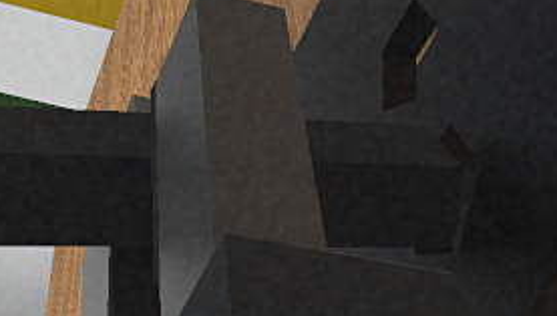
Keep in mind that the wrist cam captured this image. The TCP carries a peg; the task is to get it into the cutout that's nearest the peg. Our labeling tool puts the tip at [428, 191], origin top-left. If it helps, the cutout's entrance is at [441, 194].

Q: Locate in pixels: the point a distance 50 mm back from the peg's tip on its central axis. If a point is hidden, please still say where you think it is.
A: [25, 183]

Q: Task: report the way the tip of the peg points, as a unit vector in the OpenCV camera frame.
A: [0.95, 0.06, 0.30]

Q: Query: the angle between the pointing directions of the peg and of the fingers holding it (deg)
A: 79.5 degrees

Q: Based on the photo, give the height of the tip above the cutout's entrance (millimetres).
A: 2.0 mm

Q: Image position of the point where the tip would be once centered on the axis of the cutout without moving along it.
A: [427, 191]

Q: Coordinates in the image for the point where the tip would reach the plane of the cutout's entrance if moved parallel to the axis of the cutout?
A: [442, 195]

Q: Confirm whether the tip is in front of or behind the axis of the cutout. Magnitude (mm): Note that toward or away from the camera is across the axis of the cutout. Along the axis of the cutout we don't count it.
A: In front, 0.3 mm

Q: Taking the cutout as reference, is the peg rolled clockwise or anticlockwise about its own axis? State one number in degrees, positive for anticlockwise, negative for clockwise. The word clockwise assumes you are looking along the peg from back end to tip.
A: -1.3

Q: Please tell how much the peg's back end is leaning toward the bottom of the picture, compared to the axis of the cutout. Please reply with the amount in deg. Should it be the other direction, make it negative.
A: 10.4

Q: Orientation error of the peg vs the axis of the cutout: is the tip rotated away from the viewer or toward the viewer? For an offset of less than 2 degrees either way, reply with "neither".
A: Away

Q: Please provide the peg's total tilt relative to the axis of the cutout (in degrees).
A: 13.5 degrees
